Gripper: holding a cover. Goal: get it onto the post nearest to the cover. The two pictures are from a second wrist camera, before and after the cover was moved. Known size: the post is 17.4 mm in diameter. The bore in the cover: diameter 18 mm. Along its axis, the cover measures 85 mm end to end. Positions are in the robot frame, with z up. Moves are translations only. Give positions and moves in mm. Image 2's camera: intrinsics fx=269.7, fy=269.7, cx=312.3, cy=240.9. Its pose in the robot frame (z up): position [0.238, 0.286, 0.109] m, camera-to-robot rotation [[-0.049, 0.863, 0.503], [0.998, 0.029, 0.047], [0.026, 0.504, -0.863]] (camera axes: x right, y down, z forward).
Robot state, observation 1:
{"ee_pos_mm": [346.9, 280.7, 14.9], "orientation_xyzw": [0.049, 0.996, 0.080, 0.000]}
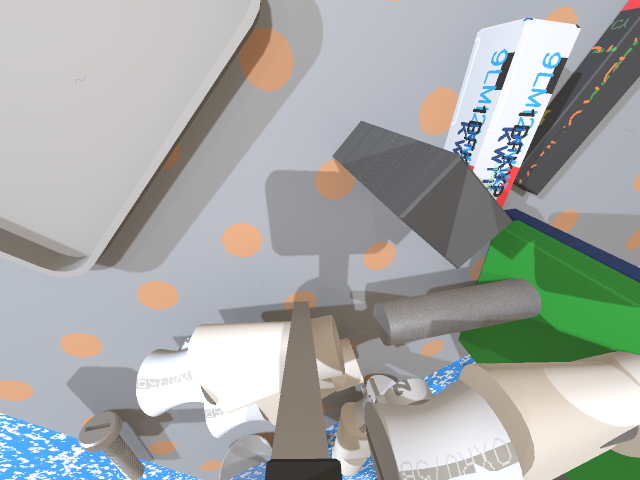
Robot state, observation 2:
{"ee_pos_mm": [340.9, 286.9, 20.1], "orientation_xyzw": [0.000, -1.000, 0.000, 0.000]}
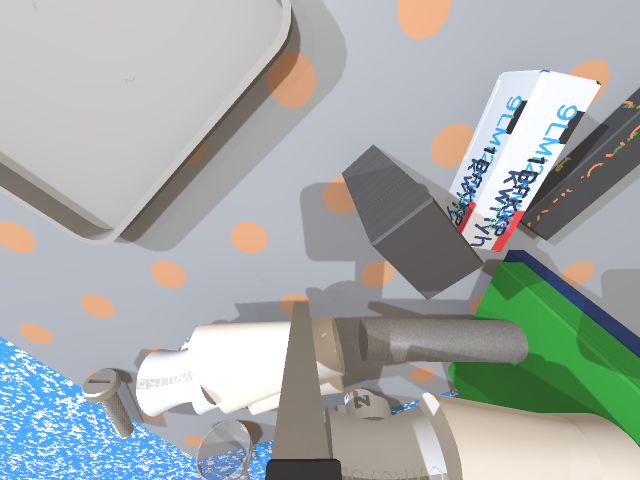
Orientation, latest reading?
[0.000, -1.000, 0.000, 0.000]

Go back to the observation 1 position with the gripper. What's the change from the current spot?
[6.0, -6.2, -5.2]
